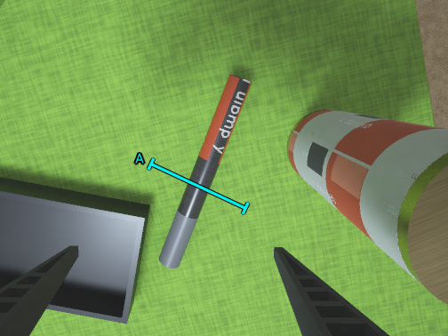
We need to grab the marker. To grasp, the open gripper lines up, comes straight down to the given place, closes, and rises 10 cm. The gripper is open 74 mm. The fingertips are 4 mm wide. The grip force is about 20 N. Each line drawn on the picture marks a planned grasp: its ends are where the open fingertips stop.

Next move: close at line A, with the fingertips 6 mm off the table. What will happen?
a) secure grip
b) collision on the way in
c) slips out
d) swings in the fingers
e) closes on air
a
